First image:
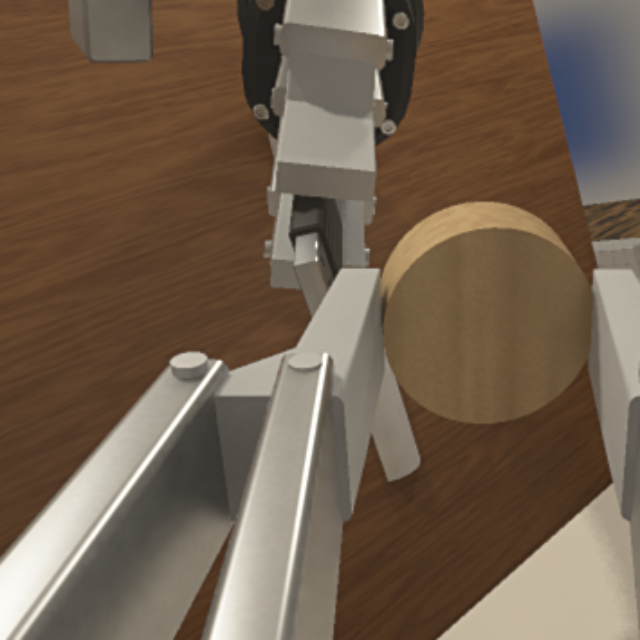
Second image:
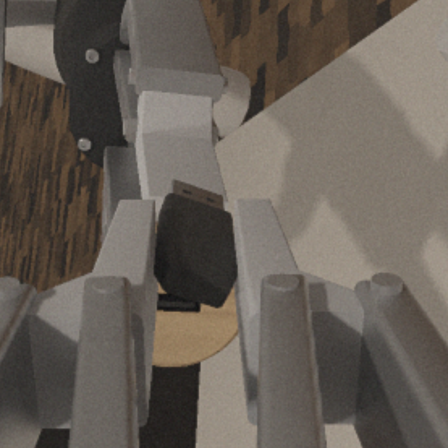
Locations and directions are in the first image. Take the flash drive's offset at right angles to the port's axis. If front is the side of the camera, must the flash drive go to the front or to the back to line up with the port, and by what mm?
To the back, 3.3 mm.
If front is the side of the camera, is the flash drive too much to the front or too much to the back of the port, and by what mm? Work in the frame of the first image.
Too much to the front, 3.3 mm.
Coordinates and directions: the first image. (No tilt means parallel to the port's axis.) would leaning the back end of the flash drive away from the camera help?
yes
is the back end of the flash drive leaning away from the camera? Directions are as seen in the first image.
no
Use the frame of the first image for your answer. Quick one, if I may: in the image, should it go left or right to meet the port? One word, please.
right
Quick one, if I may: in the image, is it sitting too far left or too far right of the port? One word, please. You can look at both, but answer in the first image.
left
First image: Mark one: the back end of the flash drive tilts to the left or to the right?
right
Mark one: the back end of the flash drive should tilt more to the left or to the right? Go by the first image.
left
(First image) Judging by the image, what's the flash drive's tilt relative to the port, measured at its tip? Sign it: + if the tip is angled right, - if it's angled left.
-2.3°
